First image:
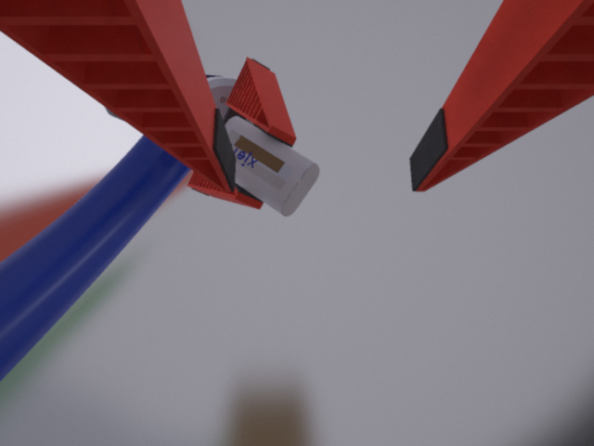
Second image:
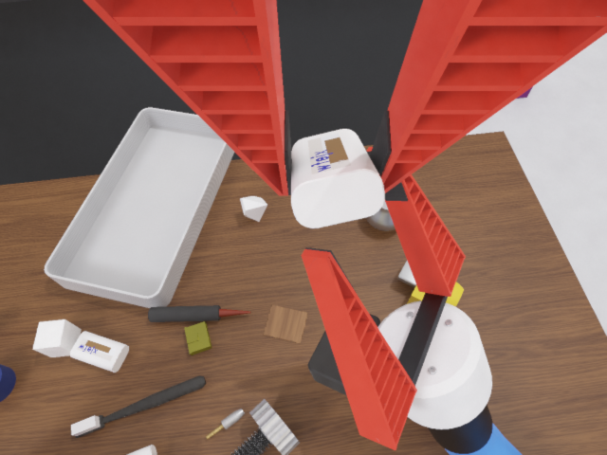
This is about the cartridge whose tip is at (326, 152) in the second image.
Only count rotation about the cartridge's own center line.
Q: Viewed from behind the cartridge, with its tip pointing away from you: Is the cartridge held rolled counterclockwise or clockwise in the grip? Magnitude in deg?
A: counterclockwise, 13°

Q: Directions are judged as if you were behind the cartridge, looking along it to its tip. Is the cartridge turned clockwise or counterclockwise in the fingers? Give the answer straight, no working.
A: counterclockwise
